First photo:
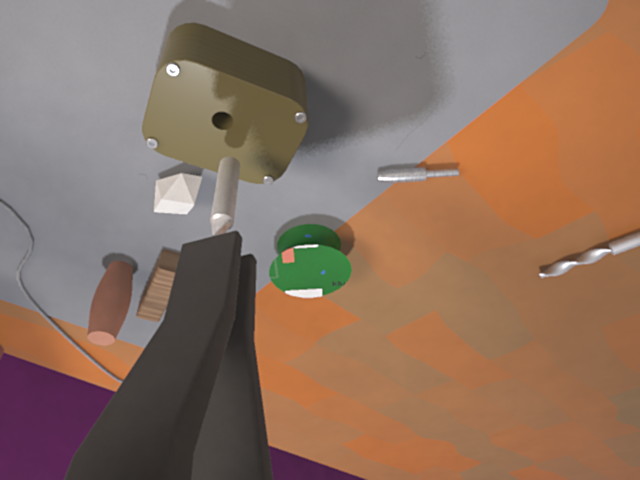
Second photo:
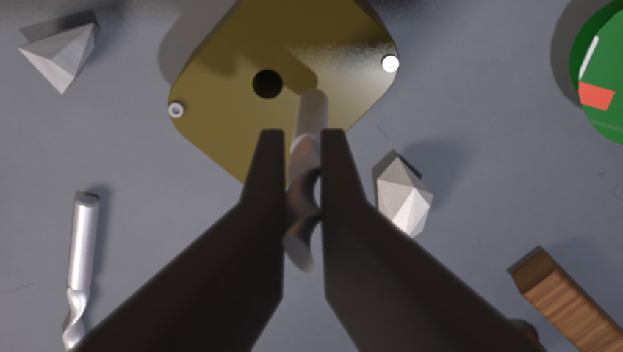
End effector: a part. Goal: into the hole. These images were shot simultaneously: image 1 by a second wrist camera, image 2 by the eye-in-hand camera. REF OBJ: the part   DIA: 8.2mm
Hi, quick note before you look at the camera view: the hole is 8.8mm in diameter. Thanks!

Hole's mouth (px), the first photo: [222, 120]
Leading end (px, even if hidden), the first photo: [230, 163]
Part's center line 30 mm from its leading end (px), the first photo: [223, 213]
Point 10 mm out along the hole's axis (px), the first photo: [220, 135]
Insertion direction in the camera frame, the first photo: [-0.06, -0.73, 0.68]
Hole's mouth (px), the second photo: [267, 84]
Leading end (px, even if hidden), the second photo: [313, 102]
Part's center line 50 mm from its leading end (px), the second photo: [306, 178]
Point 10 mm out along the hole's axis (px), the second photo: [266, 95]
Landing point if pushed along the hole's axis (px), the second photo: [312, 89]
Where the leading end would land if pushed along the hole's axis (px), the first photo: [232, 146]
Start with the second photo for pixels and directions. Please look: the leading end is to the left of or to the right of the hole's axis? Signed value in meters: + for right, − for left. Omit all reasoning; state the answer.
+0.0128
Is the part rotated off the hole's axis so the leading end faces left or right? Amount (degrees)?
Right, 3 deg
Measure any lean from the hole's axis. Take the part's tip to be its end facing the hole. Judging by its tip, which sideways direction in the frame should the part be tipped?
Left
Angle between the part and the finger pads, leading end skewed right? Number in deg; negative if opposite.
+3
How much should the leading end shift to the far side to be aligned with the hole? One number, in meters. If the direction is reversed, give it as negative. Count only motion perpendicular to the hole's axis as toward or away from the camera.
-0.0010
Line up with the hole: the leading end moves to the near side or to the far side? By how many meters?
Near side, 0.0010 m
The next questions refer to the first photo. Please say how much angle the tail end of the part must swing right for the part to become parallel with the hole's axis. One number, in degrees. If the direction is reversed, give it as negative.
+1
